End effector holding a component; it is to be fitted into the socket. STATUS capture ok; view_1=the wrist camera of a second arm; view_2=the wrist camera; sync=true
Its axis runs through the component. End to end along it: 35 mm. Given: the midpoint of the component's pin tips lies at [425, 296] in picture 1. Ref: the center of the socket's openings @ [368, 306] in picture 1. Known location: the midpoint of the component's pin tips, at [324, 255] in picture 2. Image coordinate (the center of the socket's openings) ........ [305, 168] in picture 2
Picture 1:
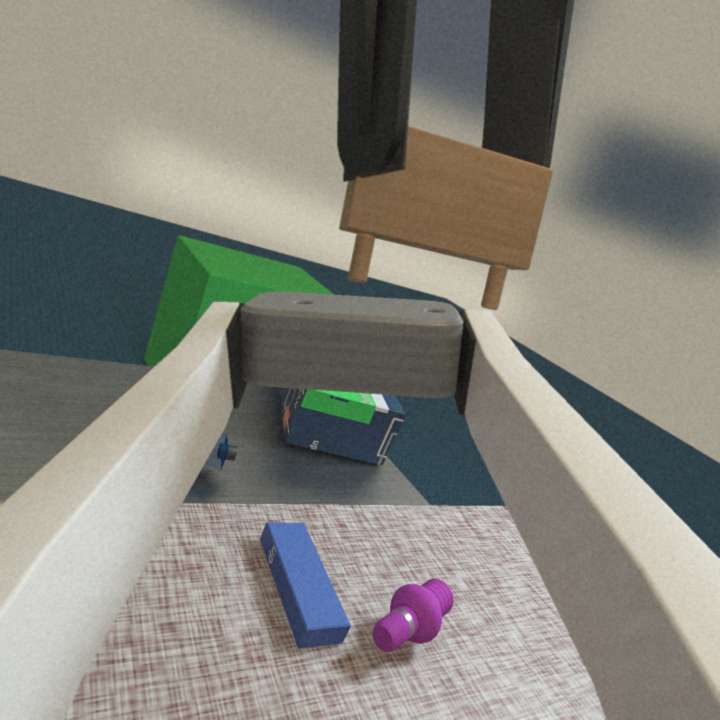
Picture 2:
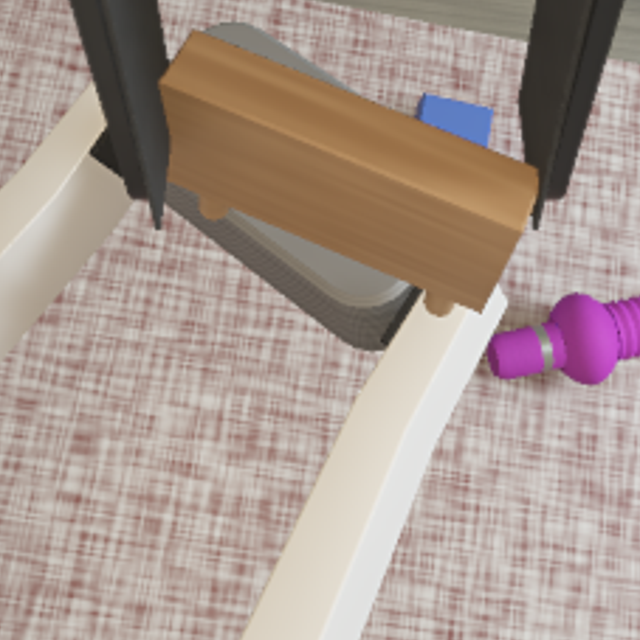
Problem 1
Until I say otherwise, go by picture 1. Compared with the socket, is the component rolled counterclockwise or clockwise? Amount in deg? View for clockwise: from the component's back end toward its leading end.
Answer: 18° counterclockwise
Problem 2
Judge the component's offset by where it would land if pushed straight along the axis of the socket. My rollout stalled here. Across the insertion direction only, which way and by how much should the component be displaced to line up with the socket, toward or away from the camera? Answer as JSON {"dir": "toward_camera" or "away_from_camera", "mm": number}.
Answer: {"dir": "away_from_camera", "mm": 10.6}
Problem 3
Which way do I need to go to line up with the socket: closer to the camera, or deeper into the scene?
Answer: Deeper into the scene.
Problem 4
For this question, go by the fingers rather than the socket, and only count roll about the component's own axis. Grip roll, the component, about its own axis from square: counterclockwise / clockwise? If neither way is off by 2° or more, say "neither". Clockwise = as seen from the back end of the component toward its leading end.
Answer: Clockwise
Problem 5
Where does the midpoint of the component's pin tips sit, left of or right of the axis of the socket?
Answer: Right
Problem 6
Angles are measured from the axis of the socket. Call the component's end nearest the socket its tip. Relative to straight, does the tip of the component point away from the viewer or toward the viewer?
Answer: toward
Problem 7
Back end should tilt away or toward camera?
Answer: toward
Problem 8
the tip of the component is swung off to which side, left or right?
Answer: left
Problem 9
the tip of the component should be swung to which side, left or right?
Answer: right
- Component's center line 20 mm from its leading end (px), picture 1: [443, 212]
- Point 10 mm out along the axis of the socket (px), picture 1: [370, 268]
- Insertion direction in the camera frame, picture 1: [-0.05, 0.96, 0.28]
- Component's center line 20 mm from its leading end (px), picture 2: [339, 187]
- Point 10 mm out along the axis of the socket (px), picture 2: [296, 136]
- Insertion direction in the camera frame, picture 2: [0.10, 0.52, 0.85]
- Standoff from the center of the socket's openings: 5.4 mm
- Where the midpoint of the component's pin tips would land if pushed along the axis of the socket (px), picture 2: [328, 270]
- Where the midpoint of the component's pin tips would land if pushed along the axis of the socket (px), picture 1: [423, 317]
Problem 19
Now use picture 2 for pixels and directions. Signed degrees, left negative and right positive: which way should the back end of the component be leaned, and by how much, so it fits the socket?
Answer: -12°
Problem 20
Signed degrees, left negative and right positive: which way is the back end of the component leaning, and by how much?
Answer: +12°
